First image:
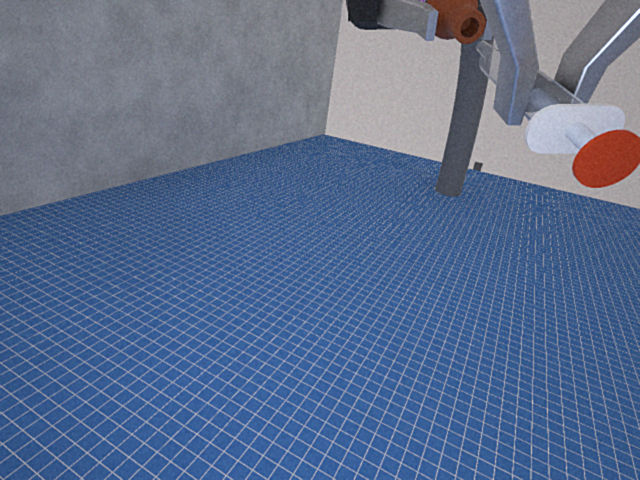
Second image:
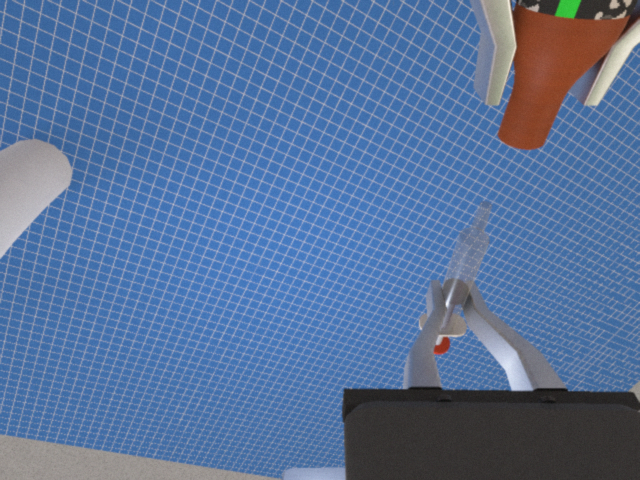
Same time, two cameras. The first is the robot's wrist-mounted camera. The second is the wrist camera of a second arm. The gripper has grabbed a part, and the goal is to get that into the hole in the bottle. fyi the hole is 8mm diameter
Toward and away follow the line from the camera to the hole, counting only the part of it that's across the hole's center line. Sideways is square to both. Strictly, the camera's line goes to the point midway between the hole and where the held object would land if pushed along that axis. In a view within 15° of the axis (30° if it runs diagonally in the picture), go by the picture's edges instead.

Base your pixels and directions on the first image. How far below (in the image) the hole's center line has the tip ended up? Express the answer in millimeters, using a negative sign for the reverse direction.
+1

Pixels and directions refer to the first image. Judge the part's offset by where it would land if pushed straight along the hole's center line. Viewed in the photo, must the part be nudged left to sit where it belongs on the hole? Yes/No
No

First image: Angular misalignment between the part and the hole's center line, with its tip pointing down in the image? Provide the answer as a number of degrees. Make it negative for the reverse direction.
0

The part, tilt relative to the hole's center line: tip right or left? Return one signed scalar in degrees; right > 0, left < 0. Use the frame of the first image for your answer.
0
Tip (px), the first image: [481, 46]
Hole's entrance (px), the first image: [469, 27]
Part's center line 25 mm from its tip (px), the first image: [504, 66]
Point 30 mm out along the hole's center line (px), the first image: [492, 46]
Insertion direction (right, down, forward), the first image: [0.01, -0.64, 0.77]
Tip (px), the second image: [486, 204]
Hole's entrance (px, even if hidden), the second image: [520, 138]
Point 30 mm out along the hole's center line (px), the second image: [491, 213]
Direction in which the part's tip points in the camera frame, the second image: [0.00, -0.73, -0.68]
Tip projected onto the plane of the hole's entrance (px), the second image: [510, 137]
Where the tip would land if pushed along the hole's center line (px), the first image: [463, 29]
